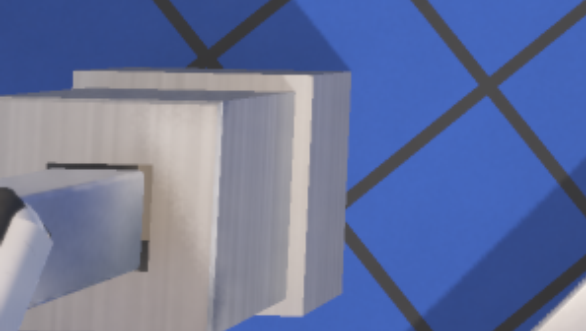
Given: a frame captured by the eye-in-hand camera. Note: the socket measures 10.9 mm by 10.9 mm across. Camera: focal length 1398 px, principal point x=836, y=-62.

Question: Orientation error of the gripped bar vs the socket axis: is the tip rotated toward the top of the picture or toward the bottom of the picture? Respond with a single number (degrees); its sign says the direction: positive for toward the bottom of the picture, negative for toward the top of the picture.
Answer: 0
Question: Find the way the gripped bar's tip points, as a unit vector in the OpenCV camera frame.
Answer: [-0.02, 0.06, 1.00]
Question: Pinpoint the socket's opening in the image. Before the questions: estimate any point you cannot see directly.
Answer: x=97, y=217
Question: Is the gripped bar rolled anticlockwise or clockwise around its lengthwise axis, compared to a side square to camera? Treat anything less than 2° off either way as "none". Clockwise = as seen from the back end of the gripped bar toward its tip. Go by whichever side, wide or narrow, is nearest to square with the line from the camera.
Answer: Clockwise
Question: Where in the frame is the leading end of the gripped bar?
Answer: x=91, y=219
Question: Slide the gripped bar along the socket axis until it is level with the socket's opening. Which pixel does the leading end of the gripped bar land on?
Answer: x=112, y=214
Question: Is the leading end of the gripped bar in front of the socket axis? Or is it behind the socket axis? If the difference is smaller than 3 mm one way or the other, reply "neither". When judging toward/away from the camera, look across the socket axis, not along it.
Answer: neither
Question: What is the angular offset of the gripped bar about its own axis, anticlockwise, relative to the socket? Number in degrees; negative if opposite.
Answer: 0
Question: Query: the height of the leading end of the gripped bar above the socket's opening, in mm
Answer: 4.2 mm
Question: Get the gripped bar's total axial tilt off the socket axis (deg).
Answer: 0°
